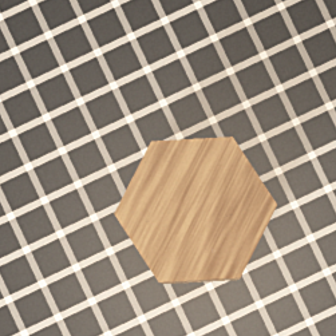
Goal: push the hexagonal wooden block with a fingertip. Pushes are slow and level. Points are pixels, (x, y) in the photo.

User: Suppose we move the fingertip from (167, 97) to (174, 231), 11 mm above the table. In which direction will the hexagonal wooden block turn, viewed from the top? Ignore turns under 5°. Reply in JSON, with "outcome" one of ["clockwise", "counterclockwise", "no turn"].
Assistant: {"outcome": "counterclockwise"}

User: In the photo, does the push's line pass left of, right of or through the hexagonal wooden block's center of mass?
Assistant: Left of it

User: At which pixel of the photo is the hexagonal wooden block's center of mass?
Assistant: (196, 213)

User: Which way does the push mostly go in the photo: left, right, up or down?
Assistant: down
